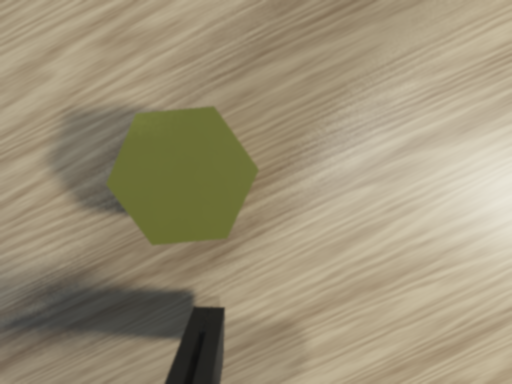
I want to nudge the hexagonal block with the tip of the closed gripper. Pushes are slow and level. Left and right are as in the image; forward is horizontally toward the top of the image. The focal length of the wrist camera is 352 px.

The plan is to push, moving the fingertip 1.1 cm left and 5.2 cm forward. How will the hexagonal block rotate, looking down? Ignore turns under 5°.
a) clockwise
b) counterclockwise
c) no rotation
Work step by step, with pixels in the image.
The push goes from (209, 333) to (179, 203).
In the image, it goes mostly up.
The center of mass is at (194, 173).
The push's line passes left of the center of mass.
Pushing up, left of the center of mass, turns it clockwise.
Answer: a
